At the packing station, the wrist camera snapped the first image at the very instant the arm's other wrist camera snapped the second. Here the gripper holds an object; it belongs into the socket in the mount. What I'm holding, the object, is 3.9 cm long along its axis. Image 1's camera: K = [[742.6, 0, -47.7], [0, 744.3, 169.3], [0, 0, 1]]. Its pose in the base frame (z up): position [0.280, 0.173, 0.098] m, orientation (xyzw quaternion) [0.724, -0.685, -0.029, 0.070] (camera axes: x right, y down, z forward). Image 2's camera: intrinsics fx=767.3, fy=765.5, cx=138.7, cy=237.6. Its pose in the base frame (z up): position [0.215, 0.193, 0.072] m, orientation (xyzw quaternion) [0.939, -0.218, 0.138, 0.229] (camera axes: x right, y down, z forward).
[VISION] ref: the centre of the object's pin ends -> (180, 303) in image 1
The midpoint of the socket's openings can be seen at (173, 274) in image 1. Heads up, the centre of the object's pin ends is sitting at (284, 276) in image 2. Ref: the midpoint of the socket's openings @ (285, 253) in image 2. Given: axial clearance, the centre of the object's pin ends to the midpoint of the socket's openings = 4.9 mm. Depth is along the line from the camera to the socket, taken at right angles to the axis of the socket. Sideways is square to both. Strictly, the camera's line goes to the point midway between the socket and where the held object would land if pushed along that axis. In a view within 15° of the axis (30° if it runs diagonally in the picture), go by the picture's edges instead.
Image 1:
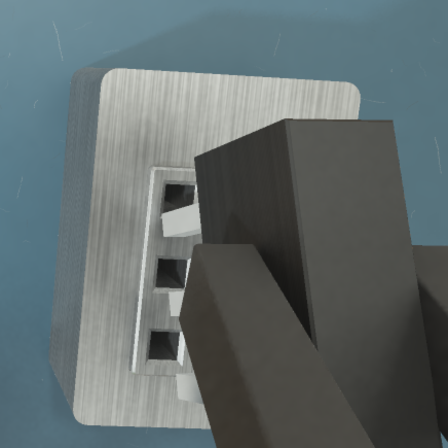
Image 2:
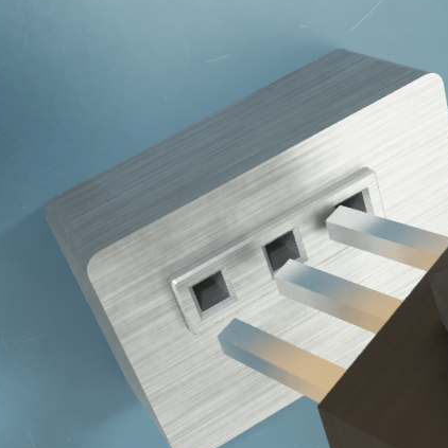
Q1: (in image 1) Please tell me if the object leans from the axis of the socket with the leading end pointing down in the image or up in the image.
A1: down

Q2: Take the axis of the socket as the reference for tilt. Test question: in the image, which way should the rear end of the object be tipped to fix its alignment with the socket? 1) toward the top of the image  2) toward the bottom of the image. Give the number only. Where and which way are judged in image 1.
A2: 2

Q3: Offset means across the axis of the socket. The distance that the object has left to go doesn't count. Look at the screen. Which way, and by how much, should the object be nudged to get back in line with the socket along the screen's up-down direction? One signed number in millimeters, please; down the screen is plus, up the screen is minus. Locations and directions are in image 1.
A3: -3 mm

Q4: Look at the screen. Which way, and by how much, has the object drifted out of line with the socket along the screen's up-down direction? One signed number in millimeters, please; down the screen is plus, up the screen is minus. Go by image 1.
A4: +3 mm

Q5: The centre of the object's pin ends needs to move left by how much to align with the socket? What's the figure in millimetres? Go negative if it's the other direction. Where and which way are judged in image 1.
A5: 0

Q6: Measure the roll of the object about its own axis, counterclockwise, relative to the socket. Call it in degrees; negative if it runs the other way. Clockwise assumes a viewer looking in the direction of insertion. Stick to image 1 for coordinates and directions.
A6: +3
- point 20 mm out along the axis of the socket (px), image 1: (225, 317)
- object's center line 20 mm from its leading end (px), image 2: (419, 329)
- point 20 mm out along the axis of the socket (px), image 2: (372, 317)
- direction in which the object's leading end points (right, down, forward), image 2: [-0.66, -0.28, 0.69]
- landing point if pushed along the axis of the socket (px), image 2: (266, 262)
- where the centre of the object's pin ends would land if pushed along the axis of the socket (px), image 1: (169, 293)

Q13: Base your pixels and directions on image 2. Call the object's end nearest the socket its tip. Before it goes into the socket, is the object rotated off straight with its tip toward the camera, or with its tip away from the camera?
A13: It's rotated with its tip toward the camera.

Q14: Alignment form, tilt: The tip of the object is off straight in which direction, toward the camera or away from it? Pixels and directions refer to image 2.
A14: The tip is off straight by 15° toward the camera.
